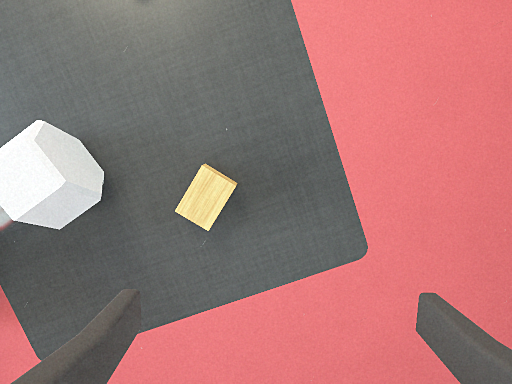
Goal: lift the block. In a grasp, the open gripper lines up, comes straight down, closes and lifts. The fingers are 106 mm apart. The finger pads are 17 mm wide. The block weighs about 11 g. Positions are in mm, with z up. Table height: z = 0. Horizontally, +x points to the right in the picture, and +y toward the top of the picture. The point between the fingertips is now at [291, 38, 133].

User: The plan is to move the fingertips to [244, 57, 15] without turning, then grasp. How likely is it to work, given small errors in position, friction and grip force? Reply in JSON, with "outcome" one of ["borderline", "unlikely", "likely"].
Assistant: {"outcome": "borderline"}

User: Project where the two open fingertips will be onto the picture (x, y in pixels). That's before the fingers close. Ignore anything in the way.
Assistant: [130, 202] and [276, 204]

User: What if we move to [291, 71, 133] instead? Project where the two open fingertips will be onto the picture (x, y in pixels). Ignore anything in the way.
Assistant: [135, 225] and [424, 229]

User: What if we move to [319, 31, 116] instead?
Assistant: [217, 304] and [459, 307]
